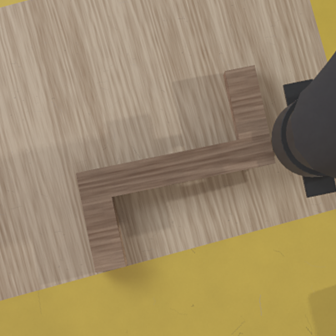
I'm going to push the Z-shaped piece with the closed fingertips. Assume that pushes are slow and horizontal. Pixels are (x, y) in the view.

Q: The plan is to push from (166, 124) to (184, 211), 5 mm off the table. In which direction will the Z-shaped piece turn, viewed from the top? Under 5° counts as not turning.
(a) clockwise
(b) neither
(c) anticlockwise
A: b
